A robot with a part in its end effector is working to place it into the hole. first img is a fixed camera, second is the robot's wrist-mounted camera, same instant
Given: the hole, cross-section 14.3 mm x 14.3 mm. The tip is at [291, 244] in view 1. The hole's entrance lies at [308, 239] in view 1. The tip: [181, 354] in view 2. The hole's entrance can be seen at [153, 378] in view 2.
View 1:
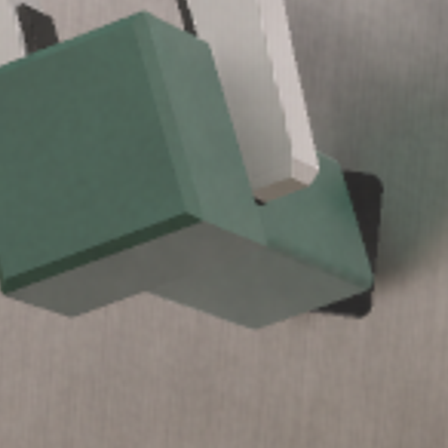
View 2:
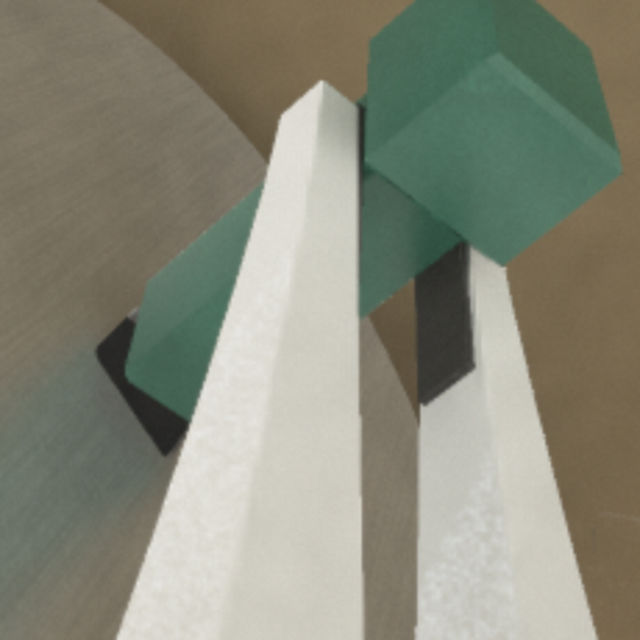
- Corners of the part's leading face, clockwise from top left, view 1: [208, 201], [336, 154], [376, 287], [246, 333]
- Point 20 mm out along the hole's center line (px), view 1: [234, 257]
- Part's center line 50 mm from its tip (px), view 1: [105, 166]
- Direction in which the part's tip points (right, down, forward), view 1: [0.41, 0.11, 0.91]
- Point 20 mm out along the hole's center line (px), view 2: [280, 266]
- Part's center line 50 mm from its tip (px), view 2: [488, 100]
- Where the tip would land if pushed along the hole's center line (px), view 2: [154, 378]
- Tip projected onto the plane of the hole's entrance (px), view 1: [306, 240]

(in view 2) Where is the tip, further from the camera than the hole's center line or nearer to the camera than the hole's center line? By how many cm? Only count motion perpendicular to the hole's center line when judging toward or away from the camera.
0.0 cm

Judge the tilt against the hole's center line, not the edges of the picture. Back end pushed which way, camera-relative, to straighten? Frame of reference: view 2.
Away from the camera.

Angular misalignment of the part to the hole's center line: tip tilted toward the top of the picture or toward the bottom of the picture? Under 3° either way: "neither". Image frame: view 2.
neither

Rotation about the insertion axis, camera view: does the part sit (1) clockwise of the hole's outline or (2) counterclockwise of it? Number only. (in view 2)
2
